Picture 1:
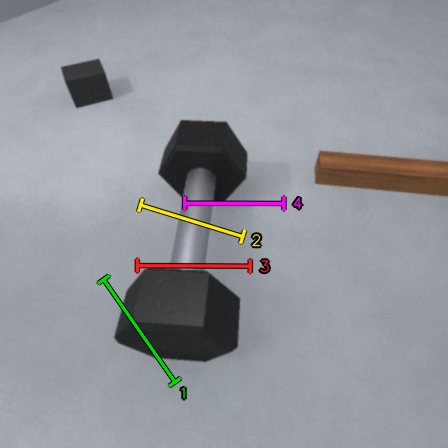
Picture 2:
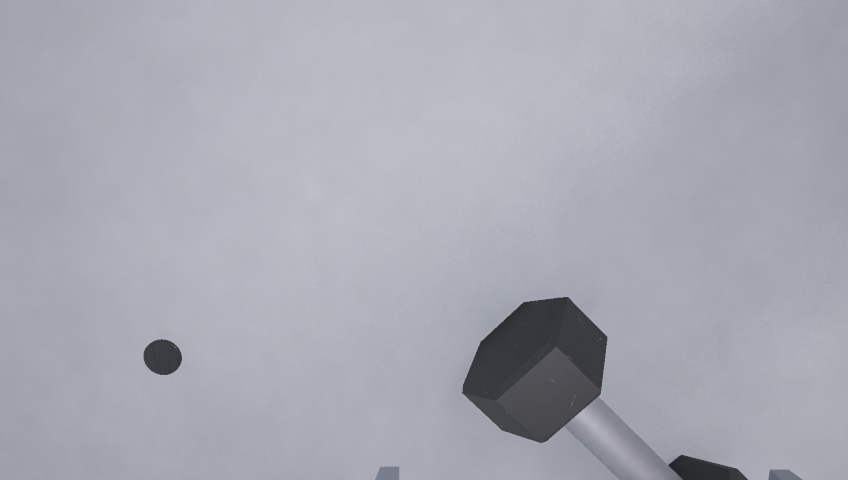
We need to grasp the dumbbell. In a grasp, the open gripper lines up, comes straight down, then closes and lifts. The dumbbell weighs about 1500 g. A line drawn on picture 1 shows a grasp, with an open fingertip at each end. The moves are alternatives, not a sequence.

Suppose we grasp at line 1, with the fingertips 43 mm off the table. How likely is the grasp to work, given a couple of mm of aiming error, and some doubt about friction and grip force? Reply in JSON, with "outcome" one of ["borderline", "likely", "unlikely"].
{"outcome": "unlikely"}

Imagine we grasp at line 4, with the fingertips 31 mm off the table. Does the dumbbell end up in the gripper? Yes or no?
No

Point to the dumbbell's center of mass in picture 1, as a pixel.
(193, 227)
